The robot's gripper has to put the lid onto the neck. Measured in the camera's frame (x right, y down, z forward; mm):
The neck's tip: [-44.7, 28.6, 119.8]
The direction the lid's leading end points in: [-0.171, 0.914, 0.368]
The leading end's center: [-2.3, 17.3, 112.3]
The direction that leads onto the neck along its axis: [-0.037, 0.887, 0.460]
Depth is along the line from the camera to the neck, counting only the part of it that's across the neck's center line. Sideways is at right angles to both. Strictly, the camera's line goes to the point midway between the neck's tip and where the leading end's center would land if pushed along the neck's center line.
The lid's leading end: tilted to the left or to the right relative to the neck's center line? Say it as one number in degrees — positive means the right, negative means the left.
-9
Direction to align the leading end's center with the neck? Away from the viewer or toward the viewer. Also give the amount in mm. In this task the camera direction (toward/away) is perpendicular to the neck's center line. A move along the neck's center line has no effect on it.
Away, 10.5 mm
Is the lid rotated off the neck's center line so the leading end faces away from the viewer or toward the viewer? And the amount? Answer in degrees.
Toward, 4°
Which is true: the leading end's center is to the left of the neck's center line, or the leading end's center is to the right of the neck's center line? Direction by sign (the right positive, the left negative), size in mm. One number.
+40.5
